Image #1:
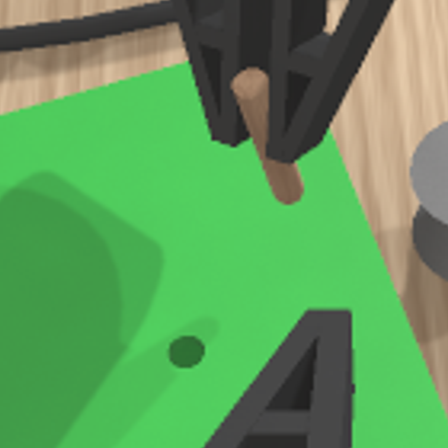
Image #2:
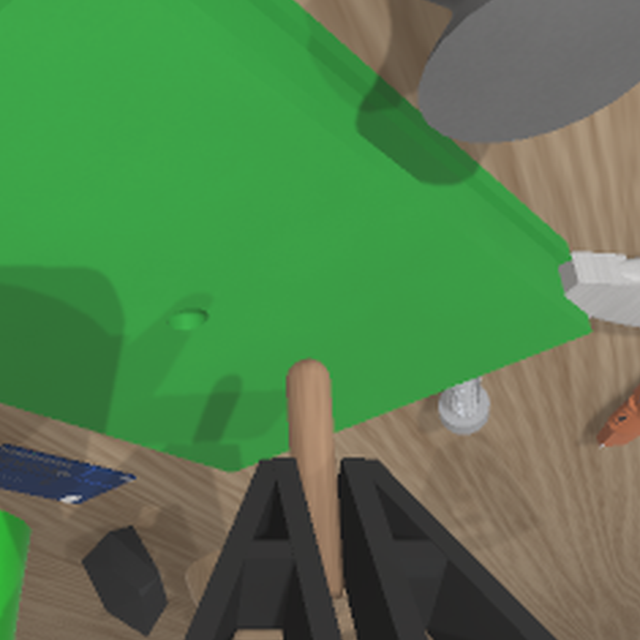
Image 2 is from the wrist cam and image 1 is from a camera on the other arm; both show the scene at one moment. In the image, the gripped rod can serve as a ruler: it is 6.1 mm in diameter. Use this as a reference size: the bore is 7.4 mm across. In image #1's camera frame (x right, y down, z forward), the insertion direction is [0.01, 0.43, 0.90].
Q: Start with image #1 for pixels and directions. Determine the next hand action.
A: Tilt the gripped rod's tail end 5° to the right and 2° nearer to the camera, pivoting on its tip. Move the gripped rod 27 mm to the left and 14 mm nearer to the camera. Then guide it straight in.
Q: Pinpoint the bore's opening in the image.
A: (186, 351)
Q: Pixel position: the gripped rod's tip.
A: (291, 197)
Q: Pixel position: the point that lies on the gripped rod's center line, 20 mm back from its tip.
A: (268, 133)
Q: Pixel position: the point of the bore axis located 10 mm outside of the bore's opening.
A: (177, 328)
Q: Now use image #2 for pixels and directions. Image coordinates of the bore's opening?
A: (187, 319)
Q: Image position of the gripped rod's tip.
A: (306, 361)
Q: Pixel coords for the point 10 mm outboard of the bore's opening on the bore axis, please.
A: (195, 371)
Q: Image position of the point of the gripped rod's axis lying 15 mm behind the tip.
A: (312, 461)
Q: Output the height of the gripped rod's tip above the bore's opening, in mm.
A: 23
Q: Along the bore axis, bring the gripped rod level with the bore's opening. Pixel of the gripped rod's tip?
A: (281, 219)
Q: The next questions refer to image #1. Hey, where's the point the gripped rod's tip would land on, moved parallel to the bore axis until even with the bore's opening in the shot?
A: (302, 259)
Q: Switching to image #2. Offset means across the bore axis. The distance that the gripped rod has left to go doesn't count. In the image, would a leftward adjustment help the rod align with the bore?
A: Yes
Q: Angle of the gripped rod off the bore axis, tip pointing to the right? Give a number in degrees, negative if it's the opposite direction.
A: 6
